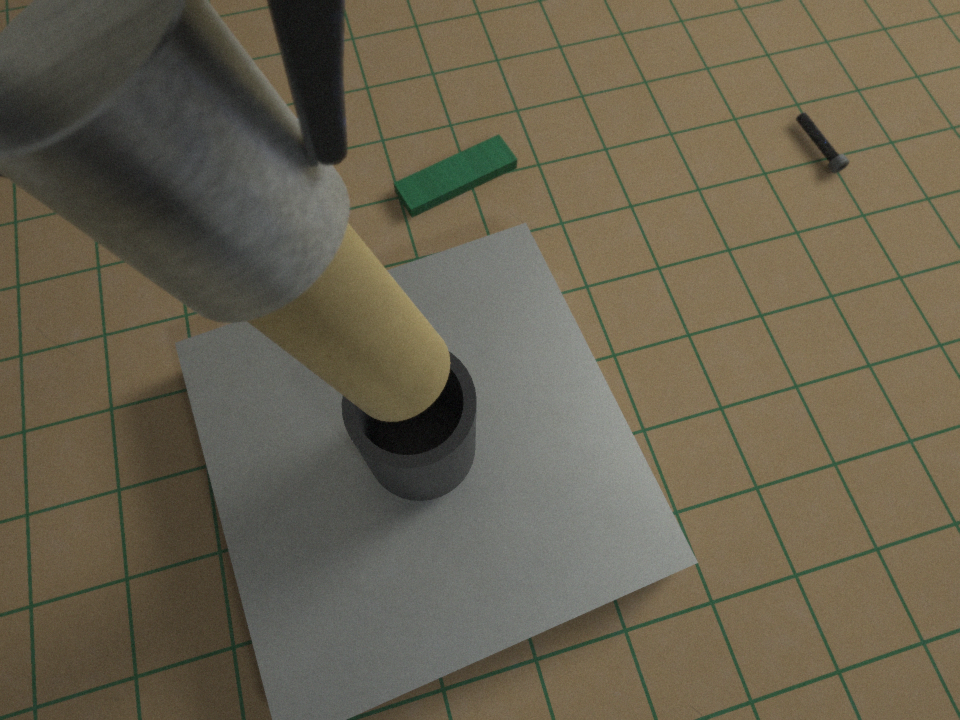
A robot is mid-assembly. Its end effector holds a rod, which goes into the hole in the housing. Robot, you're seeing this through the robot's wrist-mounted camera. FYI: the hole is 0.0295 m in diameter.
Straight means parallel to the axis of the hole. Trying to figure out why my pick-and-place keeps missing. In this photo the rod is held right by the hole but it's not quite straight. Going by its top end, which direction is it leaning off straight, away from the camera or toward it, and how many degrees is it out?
Away from the camera, 10°
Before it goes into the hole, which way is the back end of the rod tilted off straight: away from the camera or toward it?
The back end is tilted 10° away from the camera.
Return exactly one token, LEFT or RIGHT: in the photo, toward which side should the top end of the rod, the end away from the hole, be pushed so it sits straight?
RIGHT
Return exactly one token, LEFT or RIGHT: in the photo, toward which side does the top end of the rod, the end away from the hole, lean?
LEFT
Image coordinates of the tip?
[400, 371]
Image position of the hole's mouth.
[409, 401]
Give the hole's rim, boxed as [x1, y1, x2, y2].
[355, 351, 463, 455]
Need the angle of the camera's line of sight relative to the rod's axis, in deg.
36°
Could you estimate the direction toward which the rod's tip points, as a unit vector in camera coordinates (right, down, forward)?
[0.32, 0.42, 0.85]
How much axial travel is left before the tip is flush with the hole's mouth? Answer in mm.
23 mm
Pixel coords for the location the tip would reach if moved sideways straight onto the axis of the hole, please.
[401, 371]
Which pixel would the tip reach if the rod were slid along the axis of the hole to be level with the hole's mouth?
[408, 401]
